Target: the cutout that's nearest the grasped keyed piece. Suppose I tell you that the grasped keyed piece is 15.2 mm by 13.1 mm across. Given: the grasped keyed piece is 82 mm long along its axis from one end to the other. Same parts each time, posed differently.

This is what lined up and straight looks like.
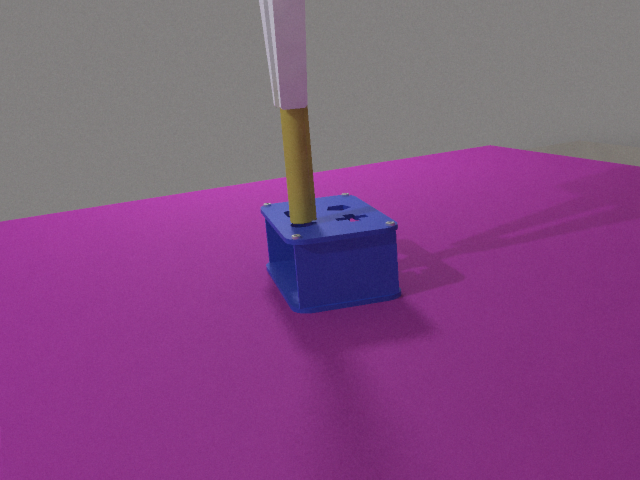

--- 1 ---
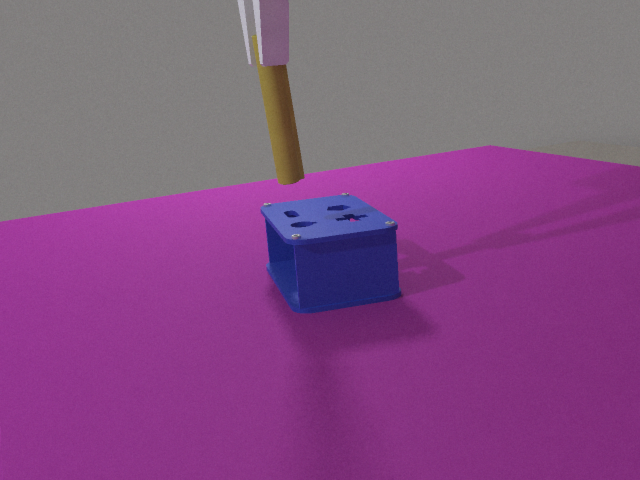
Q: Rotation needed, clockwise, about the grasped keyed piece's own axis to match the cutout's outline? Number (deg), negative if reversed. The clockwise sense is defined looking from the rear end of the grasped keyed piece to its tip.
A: -1
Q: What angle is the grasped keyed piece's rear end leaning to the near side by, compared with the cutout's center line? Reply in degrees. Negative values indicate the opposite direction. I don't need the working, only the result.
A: 7
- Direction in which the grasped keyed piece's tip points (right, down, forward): [0.15, 0.92, 0.37]
